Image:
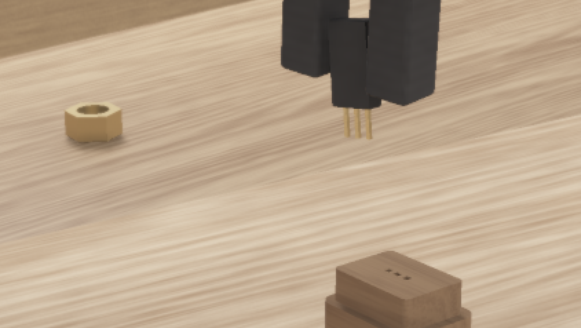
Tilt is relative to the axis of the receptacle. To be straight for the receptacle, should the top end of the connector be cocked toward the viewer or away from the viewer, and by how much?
Toward the viewer, 7°
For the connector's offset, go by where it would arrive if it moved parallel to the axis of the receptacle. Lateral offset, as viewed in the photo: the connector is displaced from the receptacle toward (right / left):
Left
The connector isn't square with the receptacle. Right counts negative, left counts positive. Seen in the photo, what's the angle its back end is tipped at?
3°
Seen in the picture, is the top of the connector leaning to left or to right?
left
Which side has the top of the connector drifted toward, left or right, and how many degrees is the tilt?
Left, 3°
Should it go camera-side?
No.
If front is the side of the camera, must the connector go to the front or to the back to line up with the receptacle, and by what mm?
To the back, 8 mm.
